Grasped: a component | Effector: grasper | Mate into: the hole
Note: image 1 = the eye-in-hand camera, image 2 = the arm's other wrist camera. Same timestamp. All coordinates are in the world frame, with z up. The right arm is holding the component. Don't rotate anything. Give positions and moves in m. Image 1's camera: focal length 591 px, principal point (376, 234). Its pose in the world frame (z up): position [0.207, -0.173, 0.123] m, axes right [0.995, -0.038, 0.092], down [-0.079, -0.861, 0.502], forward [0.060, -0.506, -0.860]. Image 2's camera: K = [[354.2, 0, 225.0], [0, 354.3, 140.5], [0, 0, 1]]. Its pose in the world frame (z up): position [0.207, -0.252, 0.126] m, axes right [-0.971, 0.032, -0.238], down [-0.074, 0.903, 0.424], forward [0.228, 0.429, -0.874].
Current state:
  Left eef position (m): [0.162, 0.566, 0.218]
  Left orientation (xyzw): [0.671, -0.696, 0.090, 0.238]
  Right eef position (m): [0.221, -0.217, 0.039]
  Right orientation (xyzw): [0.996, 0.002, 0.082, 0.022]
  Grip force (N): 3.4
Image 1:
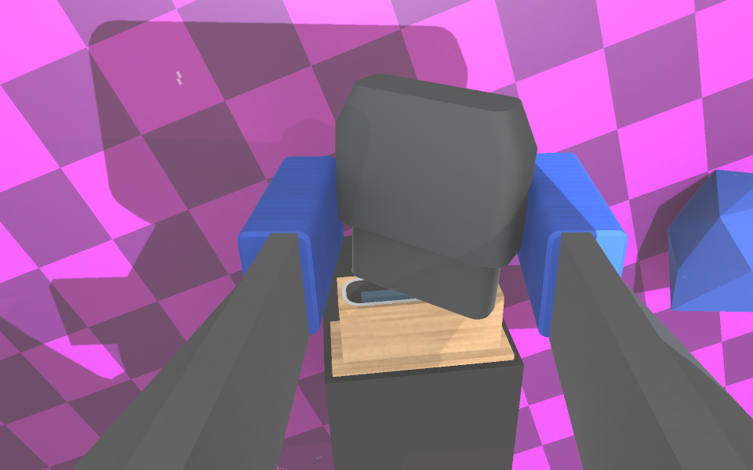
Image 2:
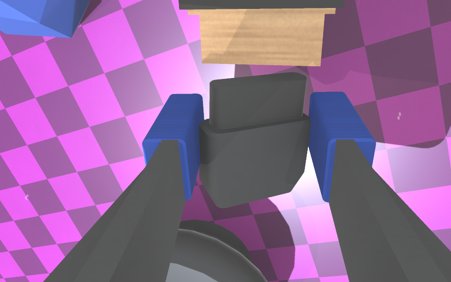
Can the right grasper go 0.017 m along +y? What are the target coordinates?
[0.221, -0.200, 0.039]

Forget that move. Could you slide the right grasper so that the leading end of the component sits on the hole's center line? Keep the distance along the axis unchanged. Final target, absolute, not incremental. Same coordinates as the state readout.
[0.221, -0.217, 0.034]
